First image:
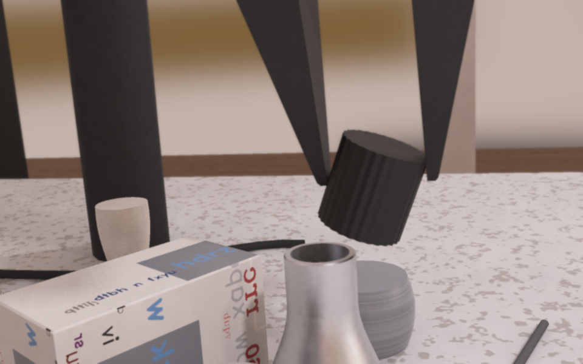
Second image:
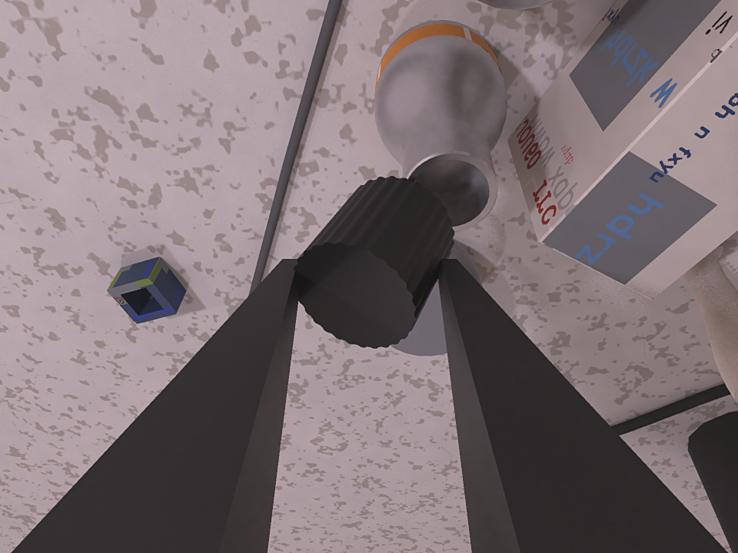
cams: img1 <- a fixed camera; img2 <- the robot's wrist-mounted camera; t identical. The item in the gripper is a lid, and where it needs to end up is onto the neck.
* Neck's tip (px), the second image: (449, 195)
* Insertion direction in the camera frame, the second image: [0.05, -0.65, 0.76]
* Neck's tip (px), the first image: (319, 252)
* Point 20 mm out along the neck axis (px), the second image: (455, 245)
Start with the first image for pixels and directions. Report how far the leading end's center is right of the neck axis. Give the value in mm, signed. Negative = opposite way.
12.6
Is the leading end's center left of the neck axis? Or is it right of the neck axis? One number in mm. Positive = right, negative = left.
12.6
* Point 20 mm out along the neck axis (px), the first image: (316, 190)
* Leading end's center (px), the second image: (399, 227)
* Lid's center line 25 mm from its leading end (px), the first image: (383, 152)
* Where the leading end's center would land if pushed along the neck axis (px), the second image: (399, 209)
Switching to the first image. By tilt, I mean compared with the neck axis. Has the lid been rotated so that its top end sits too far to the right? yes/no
yes
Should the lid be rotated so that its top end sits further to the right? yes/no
no
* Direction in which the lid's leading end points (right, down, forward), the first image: [-0.27, 0.91, 0.31]
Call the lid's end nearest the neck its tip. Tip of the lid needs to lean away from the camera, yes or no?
No
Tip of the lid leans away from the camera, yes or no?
Yes
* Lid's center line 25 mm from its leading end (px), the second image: (356, 291)
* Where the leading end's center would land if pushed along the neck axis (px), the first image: (359, 248)
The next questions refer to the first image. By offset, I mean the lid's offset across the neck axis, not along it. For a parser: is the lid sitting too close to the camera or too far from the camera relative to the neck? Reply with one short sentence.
It is too far from the camera.
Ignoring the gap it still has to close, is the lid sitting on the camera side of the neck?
No
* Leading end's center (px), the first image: (358, 225)
